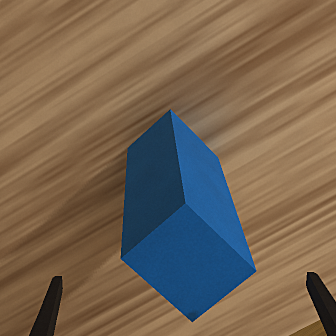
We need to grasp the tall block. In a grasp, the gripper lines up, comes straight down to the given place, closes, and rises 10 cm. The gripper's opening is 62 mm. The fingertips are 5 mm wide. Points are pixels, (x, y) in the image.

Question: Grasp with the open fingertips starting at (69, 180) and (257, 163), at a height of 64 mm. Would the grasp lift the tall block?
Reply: No.
